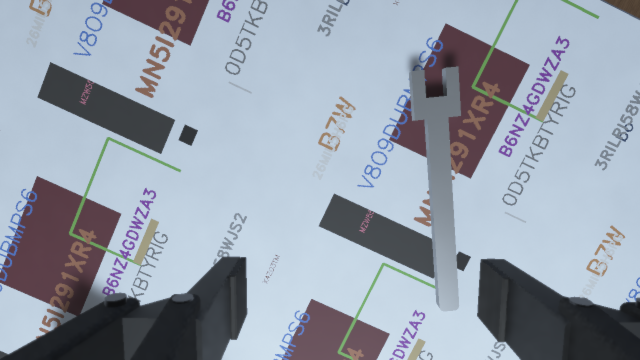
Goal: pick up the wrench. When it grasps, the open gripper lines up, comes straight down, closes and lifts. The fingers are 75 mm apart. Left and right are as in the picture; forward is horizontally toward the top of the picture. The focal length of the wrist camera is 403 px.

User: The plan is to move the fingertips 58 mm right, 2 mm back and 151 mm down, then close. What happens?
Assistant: It's held firmly, and lifts cleanly.

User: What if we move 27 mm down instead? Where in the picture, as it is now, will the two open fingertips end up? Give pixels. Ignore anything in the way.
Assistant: [259, 258] and [451, 260]

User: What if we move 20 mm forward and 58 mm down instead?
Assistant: [269, 194] and [432, 195]
